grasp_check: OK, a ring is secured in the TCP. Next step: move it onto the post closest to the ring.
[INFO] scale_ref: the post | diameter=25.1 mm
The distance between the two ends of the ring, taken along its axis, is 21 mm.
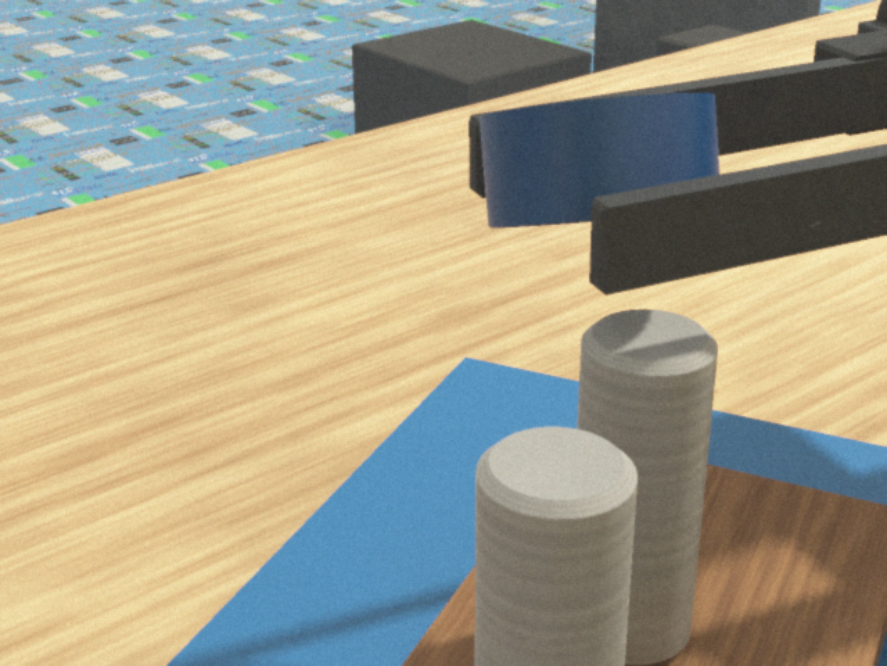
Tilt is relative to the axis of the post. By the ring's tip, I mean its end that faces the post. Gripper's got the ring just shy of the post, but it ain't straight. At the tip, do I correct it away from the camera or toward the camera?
Away
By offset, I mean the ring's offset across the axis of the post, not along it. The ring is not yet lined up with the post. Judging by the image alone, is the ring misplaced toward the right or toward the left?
Toward the left
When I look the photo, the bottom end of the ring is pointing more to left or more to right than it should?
right
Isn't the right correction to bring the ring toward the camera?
Yes
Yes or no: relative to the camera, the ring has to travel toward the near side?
Yes
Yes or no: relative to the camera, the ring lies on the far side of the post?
Yes
